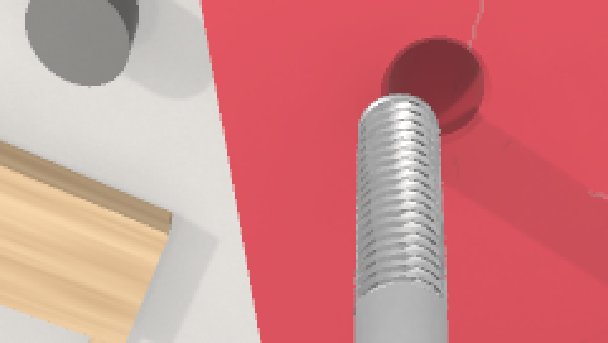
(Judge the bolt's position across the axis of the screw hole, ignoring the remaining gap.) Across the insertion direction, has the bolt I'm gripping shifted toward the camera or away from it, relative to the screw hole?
It has shifted away from the camera.
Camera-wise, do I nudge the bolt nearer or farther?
nearer
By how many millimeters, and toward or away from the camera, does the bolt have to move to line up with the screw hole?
1.6 mm toward the camera.
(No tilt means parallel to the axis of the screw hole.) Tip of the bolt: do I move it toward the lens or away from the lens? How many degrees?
Away from the lens, 7°
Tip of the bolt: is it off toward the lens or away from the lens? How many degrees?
Toward the lens, 7°
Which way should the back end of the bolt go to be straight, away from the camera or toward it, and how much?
Toward the camera, 7 degrees.
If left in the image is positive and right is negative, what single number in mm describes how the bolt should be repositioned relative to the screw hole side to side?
-3.7 mm
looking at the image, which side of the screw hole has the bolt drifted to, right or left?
left
